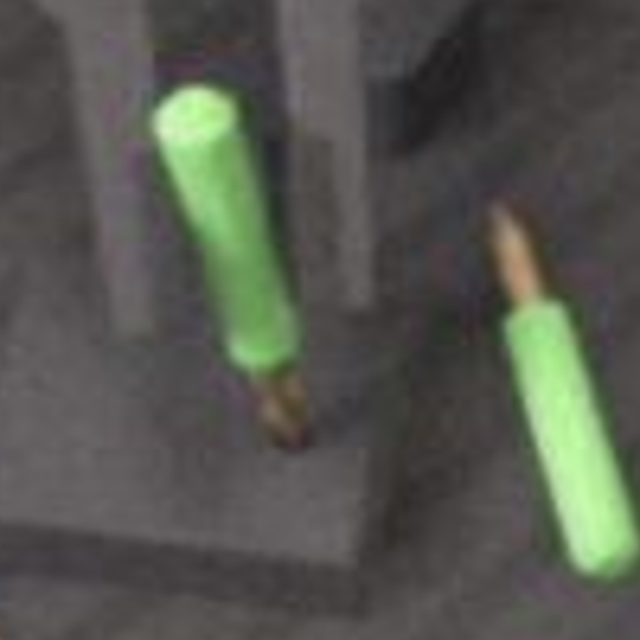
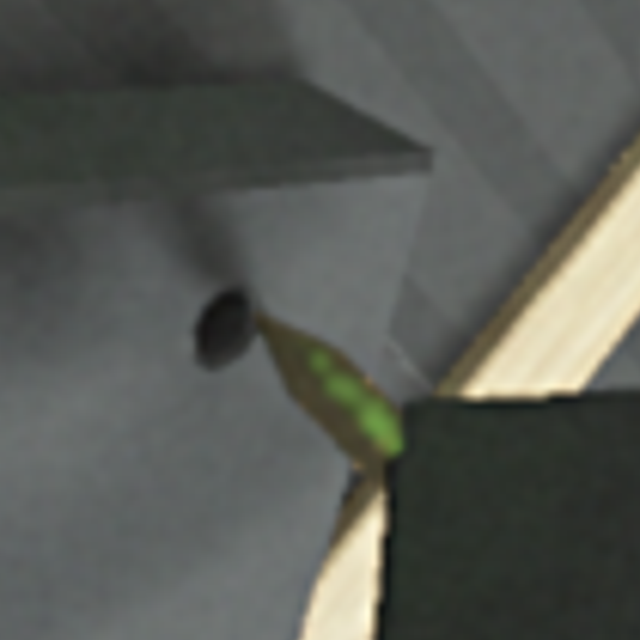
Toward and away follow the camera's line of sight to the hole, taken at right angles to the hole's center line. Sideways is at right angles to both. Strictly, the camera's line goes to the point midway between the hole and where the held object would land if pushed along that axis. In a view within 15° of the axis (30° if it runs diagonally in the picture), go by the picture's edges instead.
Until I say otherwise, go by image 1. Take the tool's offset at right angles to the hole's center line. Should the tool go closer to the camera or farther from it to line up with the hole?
Farther

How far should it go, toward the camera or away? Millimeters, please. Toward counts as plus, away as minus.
-3 mm

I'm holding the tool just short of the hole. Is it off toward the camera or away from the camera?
It's off toward the camera.

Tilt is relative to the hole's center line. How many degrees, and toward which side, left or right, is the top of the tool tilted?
7.0 degrees, left

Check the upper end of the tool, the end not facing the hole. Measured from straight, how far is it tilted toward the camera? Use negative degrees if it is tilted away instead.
-7.0°

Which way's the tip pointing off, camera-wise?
Toward the camera.

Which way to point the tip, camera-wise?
Away from the camera.
